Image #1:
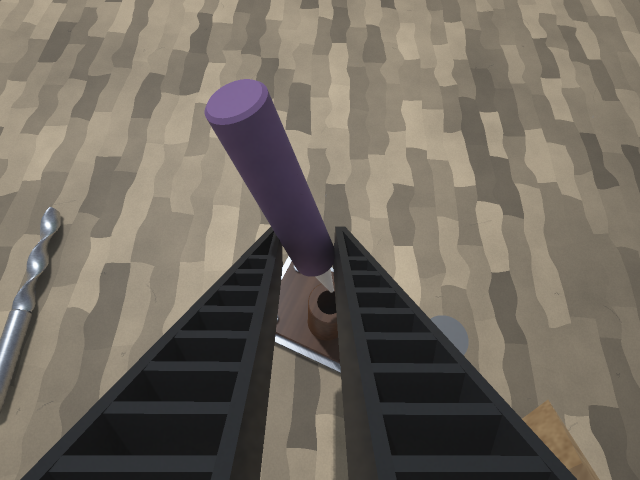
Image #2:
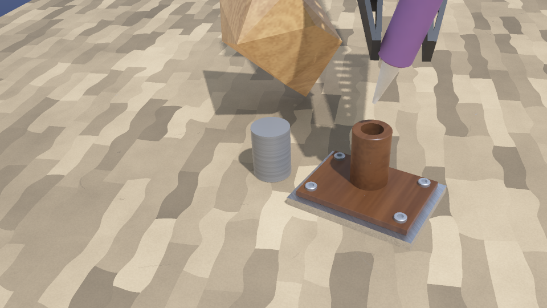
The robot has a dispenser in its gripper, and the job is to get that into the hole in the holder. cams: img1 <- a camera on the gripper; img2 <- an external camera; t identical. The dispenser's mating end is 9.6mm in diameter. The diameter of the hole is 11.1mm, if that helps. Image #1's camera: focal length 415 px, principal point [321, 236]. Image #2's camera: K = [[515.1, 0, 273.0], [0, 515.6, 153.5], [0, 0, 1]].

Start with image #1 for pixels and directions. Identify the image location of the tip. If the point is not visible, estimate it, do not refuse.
[331, 290]

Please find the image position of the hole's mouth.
[329, 302]

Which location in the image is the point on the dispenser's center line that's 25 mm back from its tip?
[315, 258]

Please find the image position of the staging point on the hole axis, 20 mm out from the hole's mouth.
[332, 285]

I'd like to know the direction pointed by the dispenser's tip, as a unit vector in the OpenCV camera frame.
[0.25, 0.56, 0.79]

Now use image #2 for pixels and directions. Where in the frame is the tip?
[374, 102]

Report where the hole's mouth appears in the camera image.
[372, 129]

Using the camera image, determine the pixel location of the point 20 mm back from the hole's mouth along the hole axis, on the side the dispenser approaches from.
[374, 91]

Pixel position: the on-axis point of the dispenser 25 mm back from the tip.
[394, 57]

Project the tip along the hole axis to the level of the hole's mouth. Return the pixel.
[372, 129]

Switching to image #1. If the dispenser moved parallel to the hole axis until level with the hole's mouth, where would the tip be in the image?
[329, 301]

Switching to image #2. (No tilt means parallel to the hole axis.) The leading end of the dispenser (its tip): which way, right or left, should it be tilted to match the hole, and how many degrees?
Right, 16.9°

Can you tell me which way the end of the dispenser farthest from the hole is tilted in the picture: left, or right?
Right

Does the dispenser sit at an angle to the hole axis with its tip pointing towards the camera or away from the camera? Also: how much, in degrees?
7.1° away

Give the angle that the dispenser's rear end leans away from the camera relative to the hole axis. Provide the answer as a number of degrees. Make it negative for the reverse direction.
-7.1

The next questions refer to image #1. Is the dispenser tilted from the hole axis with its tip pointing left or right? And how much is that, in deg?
17.7° right

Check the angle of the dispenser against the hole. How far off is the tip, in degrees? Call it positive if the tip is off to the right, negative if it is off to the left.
+17.7°
